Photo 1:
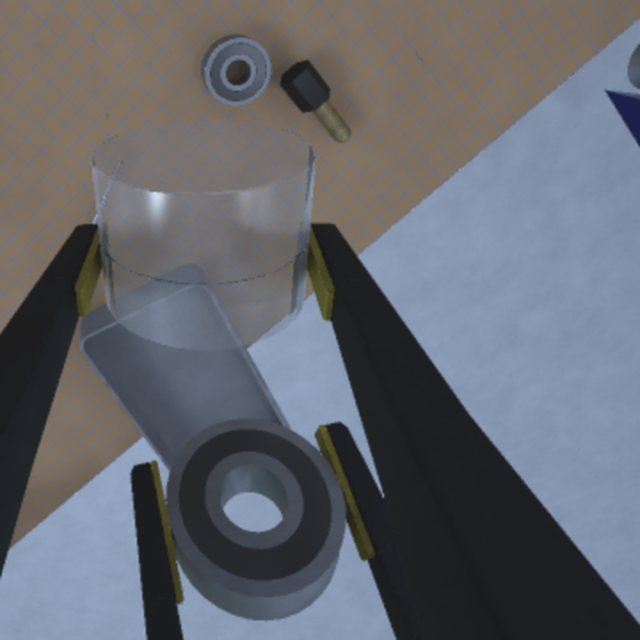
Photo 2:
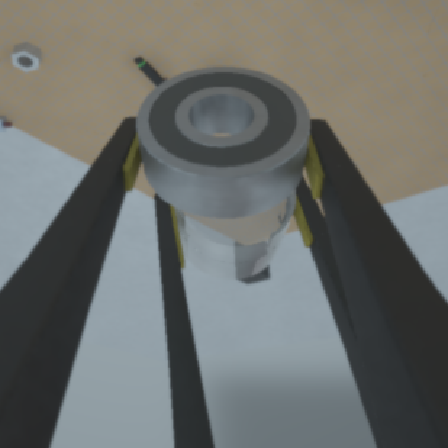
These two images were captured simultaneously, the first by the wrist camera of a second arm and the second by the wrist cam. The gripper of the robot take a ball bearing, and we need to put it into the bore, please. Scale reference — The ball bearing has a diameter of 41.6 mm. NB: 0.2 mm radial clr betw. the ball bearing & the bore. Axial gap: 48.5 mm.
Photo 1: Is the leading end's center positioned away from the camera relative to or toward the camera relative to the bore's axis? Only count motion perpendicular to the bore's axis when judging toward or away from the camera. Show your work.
Photo 1: leading end at [253, 496], bore at [202, 286]
Photo 2: leading end at [221, 154], bore at [233, 188]
Let g be the gap along the axis, d the offset away from photo 1's camera, and s the offset to the right in photo 1
s ≈ 12.1 mm
In photo 1 it looks 49.3 mm out along the axis: 0.84 g - 0.54 d + 0.03 s = 49.3
In photo 2 it looks 8.1 mm out along the axis: 0.5 g + 0.78 d - 0.37 s = 8.1
Solving: g = 48.6 mm, d = -15.0 mm
=> Toward
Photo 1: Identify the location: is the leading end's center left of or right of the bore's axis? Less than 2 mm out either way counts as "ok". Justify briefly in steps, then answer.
Leading end at [253, 496], bore at [202, 286]
Gap along the axis ≈ 48.5 mm
Pushed straight in, it lands at [260, 329]
Its miss has a component of 57.5 px right
Scale that way ≈ 4.74 px/mm
Offset = 57.5 / 4.74 = 12.1 mm
=> Right
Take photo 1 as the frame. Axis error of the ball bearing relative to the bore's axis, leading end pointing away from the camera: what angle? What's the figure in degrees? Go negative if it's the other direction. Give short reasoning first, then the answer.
Leading end at [253, 496]
10 mm back along its center line: [252, 516]
If it were straight, that would be at [252, 525]
The difference has a component of 7.8 px away from the camera
At about 3.72 px/mm, that's 7.8 / 3.72 = 2.1 mm
Its rear end leans asin(2.1 / 10) = 12° that way, so its leading end points toward the camera
=> -12
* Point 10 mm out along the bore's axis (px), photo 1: [203, 323]
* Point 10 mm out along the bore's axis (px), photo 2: [236, 174]
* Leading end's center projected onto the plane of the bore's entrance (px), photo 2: [212, 232]
